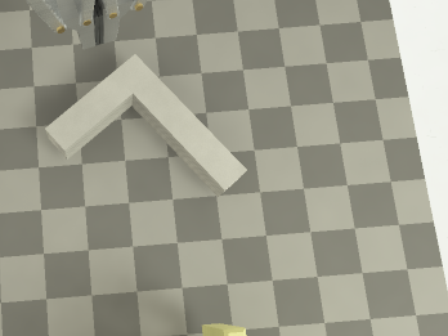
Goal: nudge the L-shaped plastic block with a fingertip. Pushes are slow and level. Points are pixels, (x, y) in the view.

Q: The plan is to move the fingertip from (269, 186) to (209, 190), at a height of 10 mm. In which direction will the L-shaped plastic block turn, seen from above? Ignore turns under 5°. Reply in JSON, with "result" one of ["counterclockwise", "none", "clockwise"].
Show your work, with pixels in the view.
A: In the view, it goes mostly left.
The center of mass is at (145, 122).
The push's line passes below the center of mass.
Pushing left, below the center of mass, turns it clockwise.
Answer: {"result": "clockwise"}
